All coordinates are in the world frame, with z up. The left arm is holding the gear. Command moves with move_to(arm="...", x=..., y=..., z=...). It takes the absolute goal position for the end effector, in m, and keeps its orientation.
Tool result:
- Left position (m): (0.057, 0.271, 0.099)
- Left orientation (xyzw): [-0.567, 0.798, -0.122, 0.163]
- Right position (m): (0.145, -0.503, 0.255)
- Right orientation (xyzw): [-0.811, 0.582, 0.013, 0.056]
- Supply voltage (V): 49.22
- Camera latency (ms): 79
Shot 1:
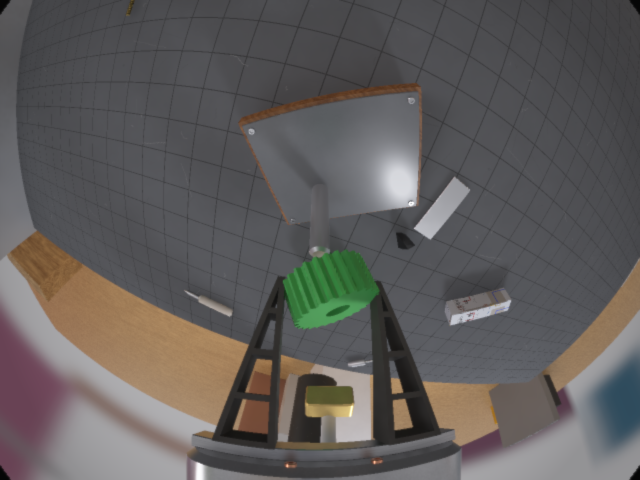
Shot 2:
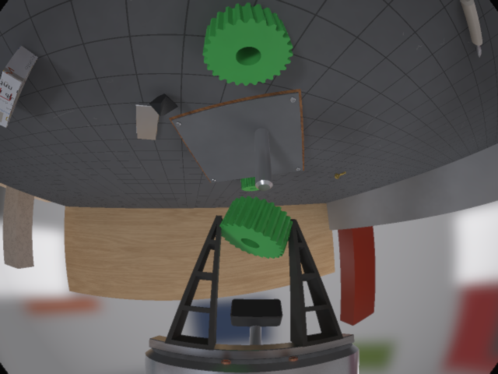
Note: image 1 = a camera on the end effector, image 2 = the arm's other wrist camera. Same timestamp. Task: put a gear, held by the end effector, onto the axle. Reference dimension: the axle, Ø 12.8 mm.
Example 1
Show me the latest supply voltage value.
49.22 V

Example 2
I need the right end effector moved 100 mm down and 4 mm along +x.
move_to(arm="right", x=0.149, y=-0.503, z=0.155)
